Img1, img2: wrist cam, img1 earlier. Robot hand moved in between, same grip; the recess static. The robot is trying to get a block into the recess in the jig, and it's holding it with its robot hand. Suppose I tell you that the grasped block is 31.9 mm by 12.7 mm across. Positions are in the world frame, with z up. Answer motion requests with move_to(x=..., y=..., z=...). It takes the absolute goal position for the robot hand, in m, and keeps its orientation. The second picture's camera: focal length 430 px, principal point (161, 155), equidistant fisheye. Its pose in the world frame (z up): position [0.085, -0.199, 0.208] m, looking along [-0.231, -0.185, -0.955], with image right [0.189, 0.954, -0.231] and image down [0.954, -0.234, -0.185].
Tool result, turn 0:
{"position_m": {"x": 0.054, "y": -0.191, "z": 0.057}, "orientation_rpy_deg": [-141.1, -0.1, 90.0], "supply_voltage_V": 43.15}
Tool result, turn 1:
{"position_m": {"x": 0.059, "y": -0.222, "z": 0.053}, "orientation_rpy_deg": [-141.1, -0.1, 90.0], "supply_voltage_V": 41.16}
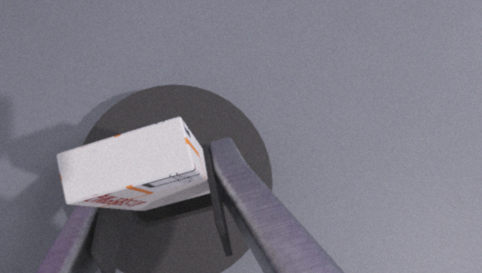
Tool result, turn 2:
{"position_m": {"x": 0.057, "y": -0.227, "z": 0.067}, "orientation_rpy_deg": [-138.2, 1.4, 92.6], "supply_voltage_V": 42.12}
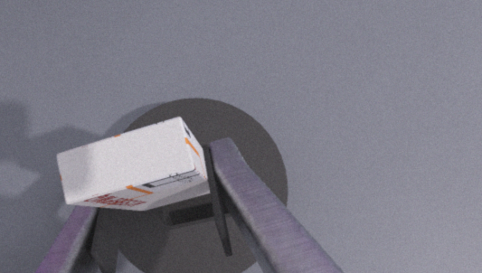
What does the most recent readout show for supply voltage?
42.12 V

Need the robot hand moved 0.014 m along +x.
move_to(x=0.071, y=-0.227, z=0.067)
